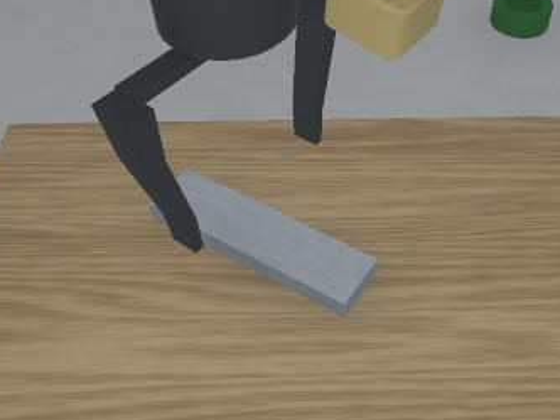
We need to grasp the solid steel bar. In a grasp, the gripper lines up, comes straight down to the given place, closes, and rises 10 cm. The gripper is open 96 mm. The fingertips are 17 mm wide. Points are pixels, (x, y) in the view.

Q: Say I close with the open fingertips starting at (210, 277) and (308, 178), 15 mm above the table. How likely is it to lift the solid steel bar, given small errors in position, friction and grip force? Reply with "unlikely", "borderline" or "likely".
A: borderline
